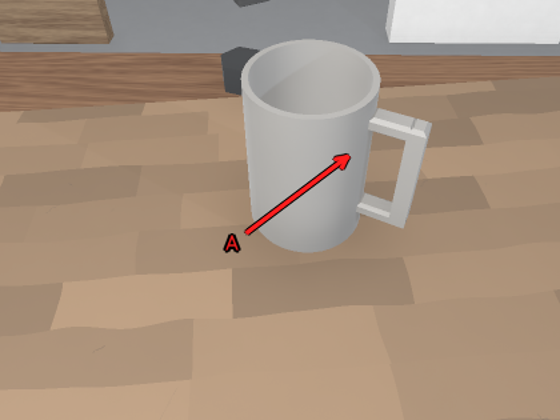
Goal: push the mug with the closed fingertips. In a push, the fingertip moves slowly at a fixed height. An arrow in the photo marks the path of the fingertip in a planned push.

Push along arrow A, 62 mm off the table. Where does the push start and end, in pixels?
From [247, 232] to [347, 156]

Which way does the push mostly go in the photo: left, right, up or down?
right

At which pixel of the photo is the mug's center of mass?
[317, 159]

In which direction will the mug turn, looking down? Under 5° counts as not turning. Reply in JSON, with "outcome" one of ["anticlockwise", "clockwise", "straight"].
{"outcome": "anticlockwise"}
